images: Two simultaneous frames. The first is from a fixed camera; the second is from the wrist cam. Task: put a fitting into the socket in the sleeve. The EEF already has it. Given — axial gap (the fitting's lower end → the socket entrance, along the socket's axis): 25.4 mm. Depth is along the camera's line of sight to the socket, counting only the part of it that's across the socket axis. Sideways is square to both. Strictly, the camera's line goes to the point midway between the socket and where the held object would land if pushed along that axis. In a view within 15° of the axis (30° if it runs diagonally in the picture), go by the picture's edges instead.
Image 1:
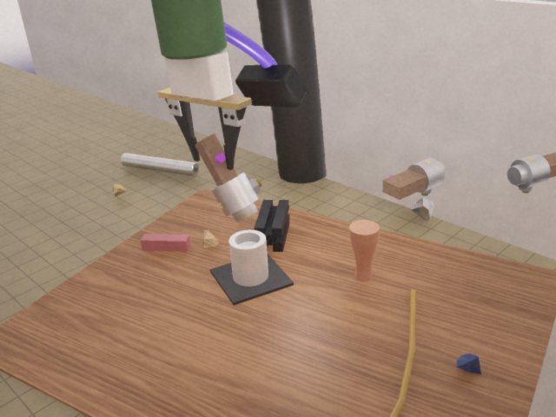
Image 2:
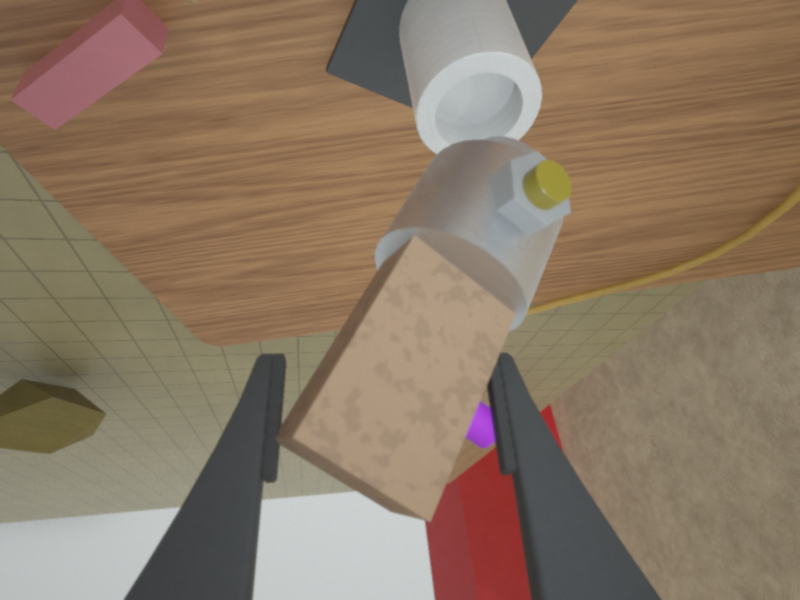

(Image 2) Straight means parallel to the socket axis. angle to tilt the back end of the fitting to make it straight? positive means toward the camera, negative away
-14°
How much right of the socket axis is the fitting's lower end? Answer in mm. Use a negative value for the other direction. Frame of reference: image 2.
2
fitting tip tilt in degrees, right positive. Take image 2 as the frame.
29
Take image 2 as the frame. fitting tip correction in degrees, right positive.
-29
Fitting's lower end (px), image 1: [247, 216]
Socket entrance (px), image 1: [247, 239]
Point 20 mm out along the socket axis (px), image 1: [245, 221]
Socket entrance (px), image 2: [478, 113]
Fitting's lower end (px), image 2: [505, 174]
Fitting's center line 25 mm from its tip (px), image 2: [469, 242]
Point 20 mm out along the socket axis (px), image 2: [493, 162]
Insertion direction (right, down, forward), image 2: [-0.11, -0.85, 0.51]
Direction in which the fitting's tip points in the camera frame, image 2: [0.43, -0.77, 0.47]
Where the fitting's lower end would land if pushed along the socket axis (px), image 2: [485, 110]
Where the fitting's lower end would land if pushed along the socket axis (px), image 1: [249, 239]
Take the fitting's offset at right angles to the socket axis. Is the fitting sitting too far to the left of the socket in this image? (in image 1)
No
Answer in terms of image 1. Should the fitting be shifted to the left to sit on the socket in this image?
Yes
